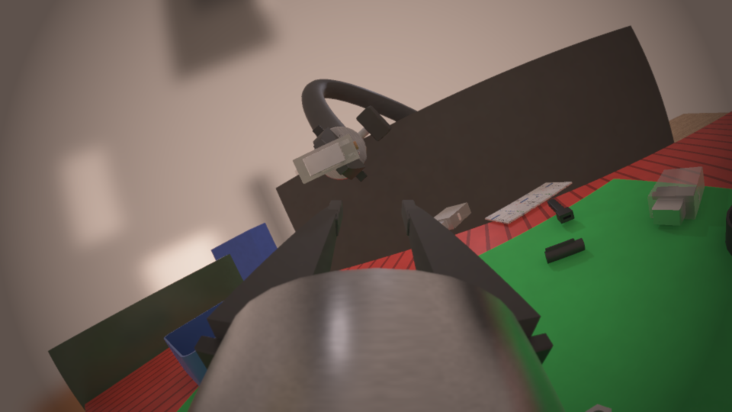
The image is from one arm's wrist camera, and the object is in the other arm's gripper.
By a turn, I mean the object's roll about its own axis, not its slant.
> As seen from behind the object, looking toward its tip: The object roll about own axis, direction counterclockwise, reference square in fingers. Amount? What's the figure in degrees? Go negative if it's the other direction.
19
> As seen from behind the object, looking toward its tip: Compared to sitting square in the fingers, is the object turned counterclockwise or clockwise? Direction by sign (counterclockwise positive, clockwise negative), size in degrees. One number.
19
